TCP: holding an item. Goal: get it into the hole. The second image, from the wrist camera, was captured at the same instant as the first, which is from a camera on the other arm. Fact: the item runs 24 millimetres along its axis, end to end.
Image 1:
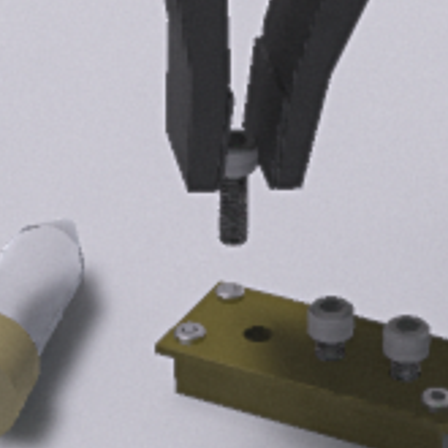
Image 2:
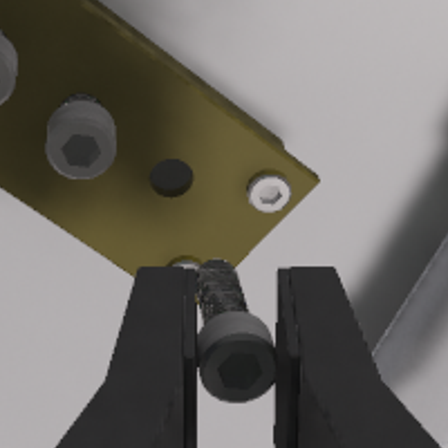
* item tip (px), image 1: (233, 238)
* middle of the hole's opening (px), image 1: (257, 334)
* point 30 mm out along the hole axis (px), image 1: (258, 207)
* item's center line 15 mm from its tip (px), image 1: (233, 177)
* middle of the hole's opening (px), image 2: (171, 178)
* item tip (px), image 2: (215, 278)
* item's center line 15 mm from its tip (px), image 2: (230, 333)
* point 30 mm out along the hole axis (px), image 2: (186, 294)
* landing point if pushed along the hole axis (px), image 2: (201, 197)
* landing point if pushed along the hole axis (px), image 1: (233, 328)
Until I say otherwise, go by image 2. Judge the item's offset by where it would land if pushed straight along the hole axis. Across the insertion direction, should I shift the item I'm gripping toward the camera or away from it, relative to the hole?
I should shift it toward the camera.
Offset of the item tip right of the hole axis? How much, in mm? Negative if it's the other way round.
4.0
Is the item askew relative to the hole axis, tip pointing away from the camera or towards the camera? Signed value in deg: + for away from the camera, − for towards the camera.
6
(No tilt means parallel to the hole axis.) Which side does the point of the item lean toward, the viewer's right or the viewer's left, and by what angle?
The viewer's left, 2°
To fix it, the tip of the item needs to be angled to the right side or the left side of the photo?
It needs to be angled to the right side.
